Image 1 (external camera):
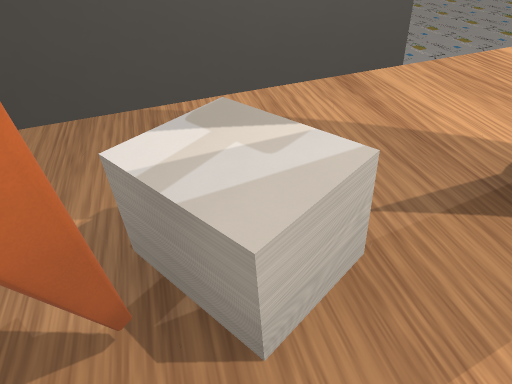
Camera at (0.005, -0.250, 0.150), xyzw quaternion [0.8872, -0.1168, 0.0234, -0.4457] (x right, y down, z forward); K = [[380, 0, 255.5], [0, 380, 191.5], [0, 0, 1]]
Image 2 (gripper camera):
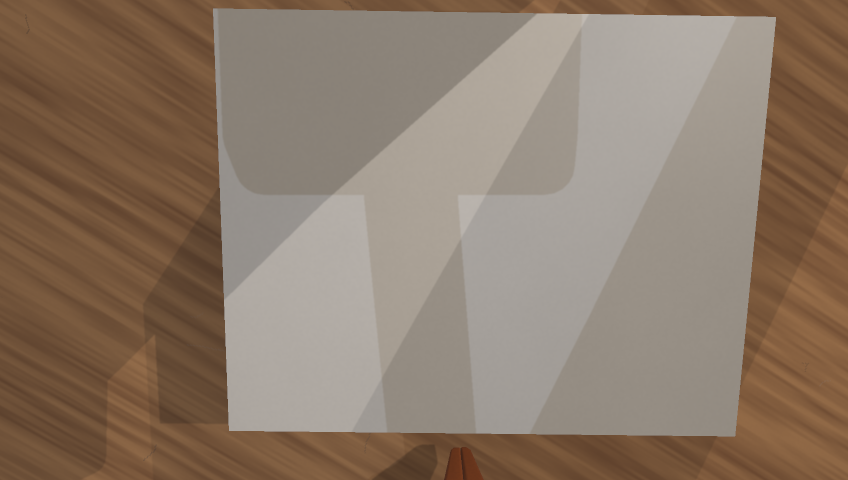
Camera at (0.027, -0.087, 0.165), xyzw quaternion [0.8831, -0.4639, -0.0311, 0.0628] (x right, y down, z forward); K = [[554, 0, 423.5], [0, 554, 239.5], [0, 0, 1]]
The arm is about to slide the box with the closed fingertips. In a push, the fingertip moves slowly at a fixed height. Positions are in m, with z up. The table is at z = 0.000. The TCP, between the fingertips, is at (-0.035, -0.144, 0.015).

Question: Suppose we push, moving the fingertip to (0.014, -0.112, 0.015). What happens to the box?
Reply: It slides along with almost no turn.
